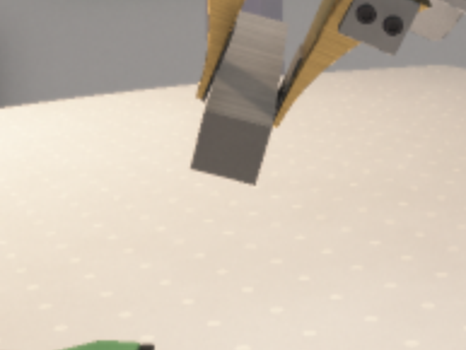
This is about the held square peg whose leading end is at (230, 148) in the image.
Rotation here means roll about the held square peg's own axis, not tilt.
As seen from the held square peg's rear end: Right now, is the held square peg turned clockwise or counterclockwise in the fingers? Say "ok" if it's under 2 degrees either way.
clockwise
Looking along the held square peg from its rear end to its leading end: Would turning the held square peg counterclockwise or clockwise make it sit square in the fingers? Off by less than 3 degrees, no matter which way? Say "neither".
counterclockwise
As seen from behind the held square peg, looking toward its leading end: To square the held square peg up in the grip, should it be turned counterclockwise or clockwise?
counterclockwise
